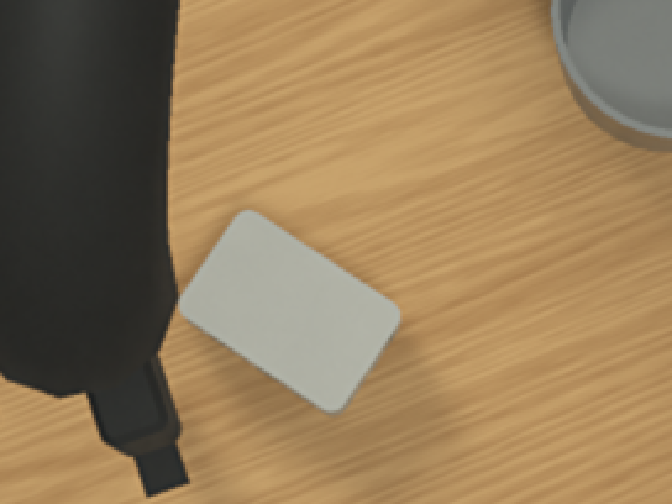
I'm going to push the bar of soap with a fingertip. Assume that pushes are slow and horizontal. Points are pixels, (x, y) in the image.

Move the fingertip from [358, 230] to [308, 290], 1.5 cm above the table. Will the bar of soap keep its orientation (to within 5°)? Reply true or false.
true
